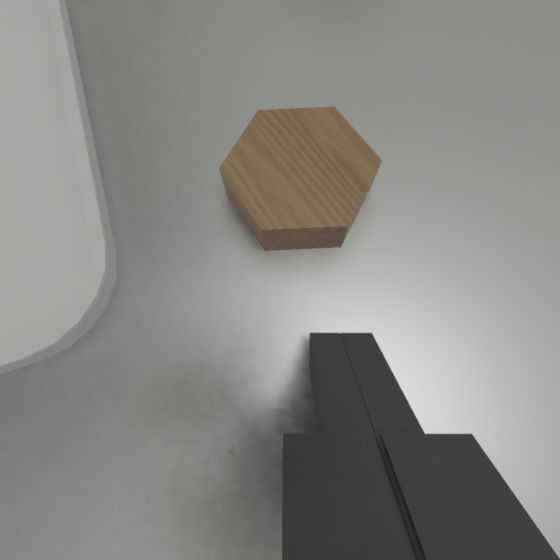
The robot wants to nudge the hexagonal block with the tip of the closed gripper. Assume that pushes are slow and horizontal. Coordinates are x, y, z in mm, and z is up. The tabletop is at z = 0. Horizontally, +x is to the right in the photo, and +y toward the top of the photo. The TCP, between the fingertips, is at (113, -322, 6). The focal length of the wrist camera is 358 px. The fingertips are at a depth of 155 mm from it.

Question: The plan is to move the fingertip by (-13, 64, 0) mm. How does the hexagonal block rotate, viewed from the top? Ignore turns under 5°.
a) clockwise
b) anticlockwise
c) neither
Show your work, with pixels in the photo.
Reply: The push goes from (339, 349) to (305, 217).
In the photo, it goes mostly up.
The center of mass is at (299, 178). Projected to the push's height, it's at (299, 185).
The push's line passes through the center of mass.
Pushing up, through the center of mass, slides it with almost no turn.
Answer: c
